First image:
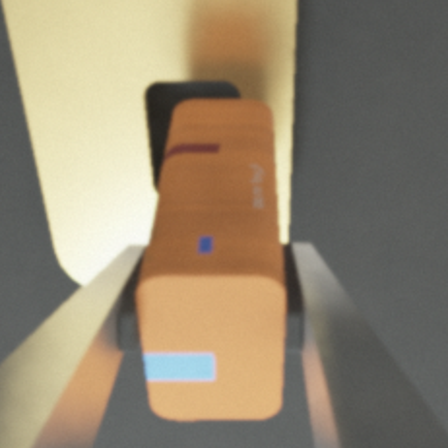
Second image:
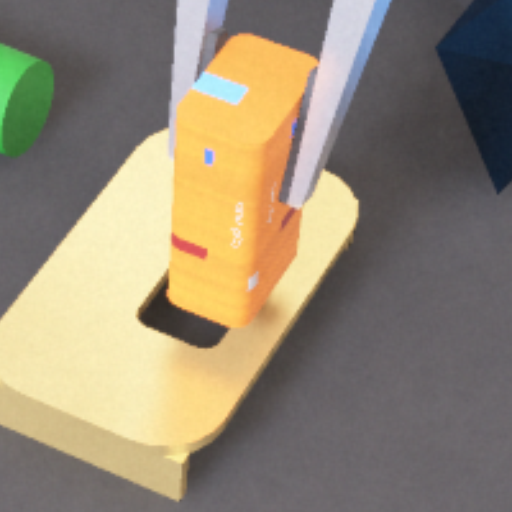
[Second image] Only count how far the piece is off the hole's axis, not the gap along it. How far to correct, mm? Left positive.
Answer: 6.6 mm

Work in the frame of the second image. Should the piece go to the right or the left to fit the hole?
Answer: It should go to the left.

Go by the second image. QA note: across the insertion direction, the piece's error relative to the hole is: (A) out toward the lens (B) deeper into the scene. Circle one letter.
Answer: A

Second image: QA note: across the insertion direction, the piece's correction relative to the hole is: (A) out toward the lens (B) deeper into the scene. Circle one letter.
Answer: B
